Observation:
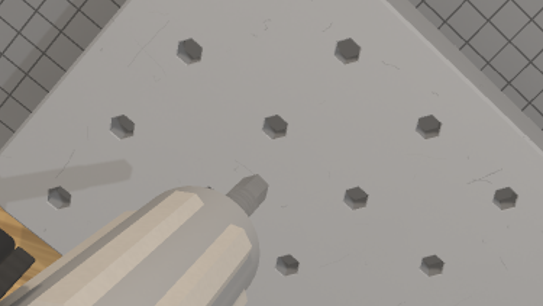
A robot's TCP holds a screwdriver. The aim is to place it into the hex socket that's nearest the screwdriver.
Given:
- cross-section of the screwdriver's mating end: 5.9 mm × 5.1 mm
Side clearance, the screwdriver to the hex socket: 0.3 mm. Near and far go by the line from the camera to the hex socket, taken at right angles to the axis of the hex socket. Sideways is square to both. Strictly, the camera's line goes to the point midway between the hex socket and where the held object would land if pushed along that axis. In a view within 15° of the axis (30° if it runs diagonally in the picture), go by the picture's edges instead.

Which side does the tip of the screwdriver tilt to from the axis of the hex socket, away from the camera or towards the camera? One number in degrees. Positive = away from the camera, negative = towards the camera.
+4

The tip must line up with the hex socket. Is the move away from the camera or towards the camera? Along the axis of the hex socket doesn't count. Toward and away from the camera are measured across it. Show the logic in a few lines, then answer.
Tip at (255, 187), hex socket at (274, 127)
Gap along the axis ≈ 45.0 mm
Pushed straight in, it lands at (287, 119)
Its miss has a component of 13.0 px towards the camera
Scale that way ≈ 3.86 px/mm
Offset = 13.0 / 3.86 = 3.4 mm
So: away
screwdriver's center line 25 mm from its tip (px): (218, 225)
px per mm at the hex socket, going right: 4.1
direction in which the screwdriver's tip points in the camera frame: [0.08, -0.23, 0.97]
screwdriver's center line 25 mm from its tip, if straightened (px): (228, 242)
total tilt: 8°
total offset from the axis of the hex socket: 3.9 mm
